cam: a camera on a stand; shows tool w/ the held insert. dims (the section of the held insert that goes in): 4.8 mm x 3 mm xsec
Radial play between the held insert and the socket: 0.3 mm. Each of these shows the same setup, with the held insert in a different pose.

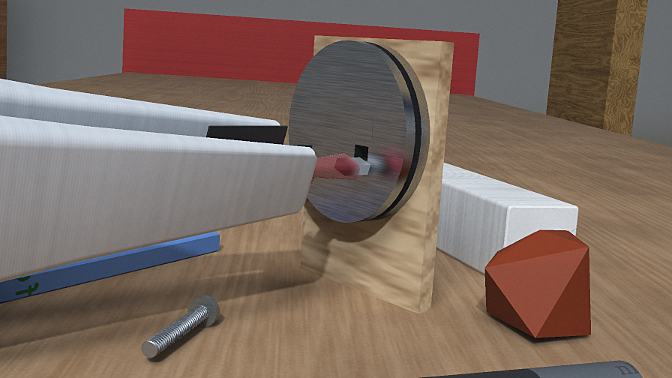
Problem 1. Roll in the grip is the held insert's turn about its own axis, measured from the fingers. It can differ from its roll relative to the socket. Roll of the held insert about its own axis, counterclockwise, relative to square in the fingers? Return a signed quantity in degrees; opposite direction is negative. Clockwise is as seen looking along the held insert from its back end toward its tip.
0

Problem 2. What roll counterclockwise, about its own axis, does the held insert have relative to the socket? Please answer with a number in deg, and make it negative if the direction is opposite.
-18

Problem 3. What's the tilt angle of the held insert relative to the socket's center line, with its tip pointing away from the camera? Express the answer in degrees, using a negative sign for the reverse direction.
1
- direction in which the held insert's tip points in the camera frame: [0.75, -0.05, 0.66]
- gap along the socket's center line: 0.2 mm

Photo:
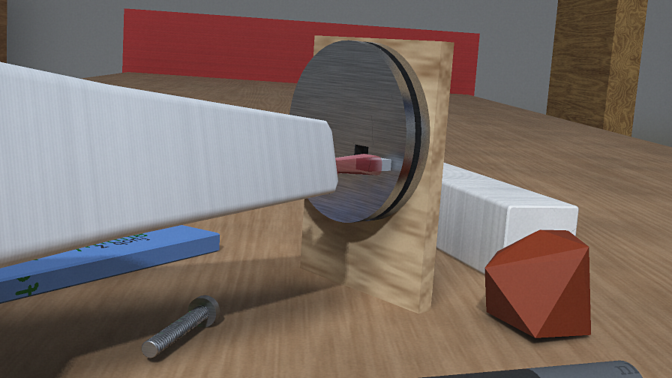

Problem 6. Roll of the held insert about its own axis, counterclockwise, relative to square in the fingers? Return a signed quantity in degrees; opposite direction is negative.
-16

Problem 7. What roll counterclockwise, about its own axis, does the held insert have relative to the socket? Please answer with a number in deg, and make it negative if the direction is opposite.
1

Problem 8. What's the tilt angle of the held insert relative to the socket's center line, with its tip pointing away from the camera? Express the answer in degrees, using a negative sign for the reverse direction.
4
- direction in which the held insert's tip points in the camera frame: [0.73, -0.05, 0.68]
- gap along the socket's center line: 0.3 mm

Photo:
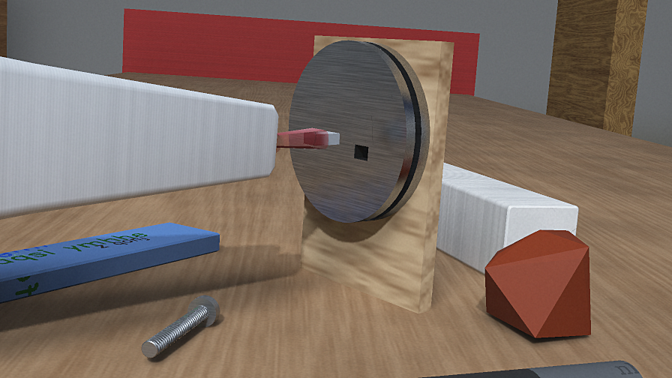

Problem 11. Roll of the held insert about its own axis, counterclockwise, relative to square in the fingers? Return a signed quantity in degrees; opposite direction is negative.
0

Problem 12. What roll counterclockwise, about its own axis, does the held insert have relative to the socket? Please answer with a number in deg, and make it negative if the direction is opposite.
0

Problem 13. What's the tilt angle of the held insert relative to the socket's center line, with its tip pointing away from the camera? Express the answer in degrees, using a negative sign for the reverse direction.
1
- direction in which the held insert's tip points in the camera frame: [0.76, -0.08, 0.65]
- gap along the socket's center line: 10.1 mm
